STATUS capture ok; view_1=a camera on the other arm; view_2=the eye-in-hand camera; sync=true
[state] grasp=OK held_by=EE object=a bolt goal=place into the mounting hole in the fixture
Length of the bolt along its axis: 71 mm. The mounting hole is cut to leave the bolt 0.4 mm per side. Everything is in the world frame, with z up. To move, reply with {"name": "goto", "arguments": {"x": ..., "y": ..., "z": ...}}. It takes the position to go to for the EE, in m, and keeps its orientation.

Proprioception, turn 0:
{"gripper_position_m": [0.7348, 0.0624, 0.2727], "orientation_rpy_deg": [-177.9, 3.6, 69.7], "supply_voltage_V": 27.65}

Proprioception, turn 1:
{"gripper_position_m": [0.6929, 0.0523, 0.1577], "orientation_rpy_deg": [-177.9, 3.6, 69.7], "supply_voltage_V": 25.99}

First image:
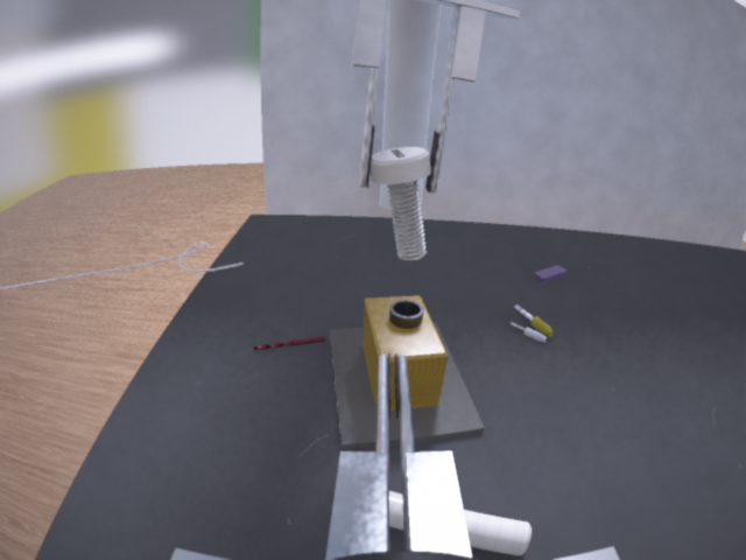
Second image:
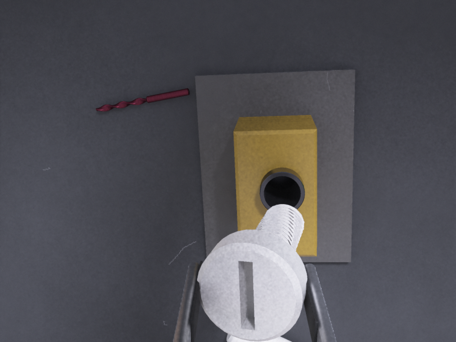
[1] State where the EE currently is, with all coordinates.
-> [0.6929, 0.0523, 0.1577]

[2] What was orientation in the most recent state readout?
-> [-177.9, 3.6, 69.7]
